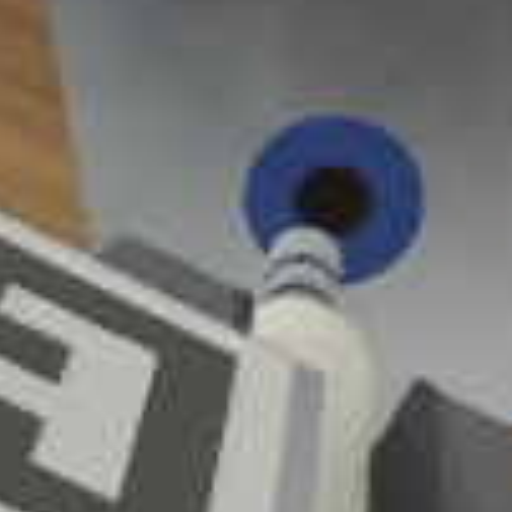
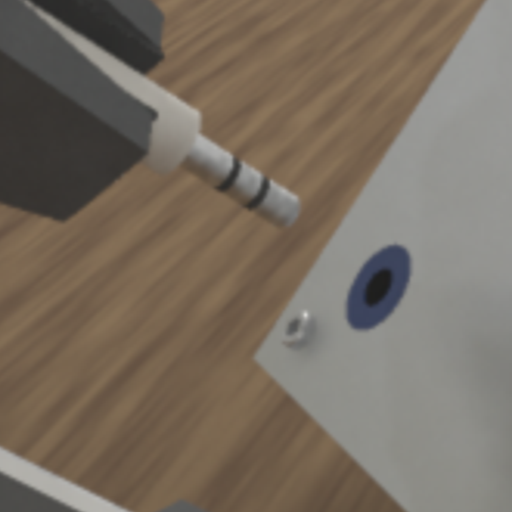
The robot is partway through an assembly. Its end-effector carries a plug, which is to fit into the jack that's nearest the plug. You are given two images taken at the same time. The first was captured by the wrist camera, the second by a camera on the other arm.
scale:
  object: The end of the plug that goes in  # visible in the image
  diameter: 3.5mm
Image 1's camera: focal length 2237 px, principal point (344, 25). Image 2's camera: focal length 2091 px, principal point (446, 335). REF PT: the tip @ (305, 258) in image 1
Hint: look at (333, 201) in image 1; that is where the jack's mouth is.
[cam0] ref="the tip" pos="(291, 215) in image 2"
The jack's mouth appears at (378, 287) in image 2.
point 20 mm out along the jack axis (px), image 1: (330, 354)
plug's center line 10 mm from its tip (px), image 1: (294, 340)
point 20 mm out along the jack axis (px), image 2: (222, 193)
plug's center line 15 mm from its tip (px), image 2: (168, 137)
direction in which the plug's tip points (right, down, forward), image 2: [0.71, 0.45, 0.54]
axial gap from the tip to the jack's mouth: 12.1 mm
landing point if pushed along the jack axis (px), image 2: (382, 270)
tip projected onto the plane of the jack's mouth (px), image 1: (309, 175)
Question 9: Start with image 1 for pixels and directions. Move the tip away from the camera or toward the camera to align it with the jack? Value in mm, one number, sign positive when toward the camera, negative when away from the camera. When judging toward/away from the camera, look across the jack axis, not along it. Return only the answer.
-1.4
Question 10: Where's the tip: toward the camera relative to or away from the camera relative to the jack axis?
toward
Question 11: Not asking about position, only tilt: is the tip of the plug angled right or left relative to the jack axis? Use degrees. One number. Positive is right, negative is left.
2
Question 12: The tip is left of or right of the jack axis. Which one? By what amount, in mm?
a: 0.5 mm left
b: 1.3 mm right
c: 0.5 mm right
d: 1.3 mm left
d
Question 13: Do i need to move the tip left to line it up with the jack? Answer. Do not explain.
no
